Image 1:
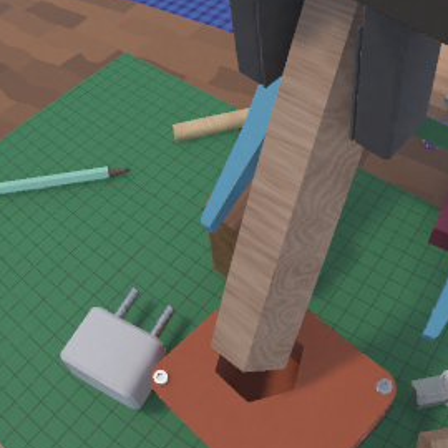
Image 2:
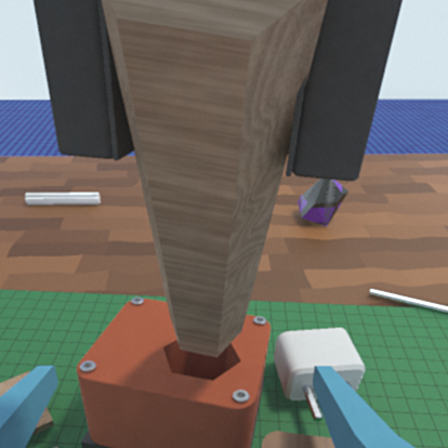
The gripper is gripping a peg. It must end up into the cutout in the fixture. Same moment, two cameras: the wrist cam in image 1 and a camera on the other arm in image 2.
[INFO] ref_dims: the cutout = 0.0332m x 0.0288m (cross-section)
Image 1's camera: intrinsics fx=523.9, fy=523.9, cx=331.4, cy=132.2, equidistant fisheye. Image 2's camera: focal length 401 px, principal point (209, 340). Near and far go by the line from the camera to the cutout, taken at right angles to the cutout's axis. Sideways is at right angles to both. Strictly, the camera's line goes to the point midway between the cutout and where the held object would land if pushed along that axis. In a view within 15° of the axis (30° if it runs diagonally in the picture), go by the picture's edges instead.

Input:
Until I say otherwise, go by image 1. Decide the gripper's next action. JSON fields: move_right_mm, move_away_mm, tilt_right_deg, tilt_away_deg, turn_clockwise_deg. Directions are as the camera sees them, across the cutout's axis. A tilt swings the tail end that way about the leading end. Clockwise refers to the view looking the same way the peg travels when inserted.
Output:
{"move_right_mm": 0.6, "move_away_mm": -1.1, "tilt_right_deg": -27, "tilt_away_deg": -23, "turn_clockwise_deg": 2}
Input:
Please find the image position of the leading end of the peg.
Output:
(251, 343)
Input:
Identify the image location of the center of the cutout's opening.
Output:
(259, 359)
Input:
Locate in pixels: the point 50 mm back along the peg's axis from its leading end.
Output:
(291, 216)
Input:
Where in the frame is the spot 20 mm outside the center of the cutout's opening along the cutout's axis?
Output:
(253, 342)
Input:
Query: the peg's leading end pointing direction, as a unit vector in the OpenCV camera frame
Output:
[-0.29, 0.91, 0.28]
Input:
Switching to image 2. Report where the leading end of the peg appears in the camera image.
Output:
(205, 323)
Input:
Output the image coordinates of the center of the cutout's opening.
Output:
(201, 354)
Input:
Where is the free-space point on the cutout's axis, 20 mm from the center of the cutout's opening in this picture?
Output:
(202, 313)
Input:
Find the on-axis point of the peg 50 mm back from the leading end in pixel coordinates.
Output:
(206, 256)
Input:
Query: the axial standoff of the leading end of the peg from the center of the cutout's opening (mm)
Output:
15.5 mm
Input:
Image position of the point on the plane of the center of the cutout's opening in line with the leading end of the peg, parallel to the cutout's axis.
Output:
(204, 354)
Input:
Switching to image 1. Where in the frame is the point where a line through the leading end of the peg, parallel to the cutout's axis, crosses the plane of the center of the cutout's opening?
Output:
(256, 357)
